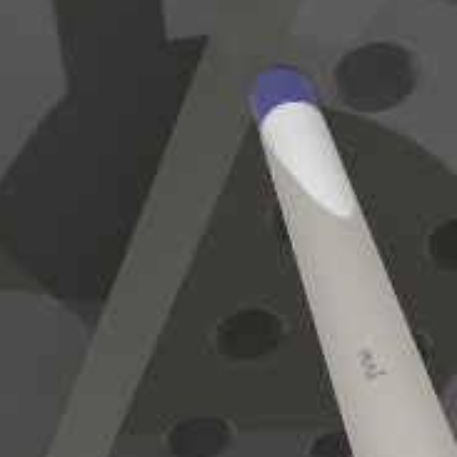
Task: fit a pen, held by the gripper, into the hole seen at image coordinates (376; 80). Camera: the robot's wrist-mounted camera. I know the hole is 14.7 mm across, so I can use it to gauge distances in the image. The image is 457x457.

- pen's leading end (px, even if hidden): (280, 94)
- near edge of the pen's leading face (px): (273, 72)
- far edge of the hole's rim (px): (383, 113)
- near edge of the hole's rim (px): (368, 46)
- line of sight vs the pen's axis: 27°
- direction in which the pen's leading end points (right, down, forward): [-0.30, -0.48, 0.83]
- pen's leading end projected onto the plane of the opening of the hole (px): (279, 86)
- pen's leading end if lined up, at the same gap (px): (378, 87)
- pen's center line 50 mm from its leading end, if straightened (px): (326, 314)
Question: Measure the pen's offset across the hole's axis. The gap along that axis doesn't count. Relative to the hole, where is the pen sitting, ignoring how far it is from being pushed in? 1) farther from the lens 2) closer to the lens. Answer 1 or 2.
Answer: 2
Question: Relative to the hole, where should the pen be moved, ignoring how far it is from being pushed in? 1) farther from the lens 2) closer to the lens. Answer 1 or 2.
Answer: 1
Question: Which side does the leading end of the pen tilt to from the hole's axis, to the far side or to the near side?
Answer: far side
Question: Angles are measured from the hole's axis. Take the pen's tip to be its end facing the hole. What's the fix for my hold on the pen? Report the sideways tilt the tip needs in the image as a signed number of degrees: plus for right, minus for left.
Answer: 4°
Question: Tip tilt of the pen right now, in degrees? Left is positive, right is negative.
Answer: +4°
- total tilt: 10°
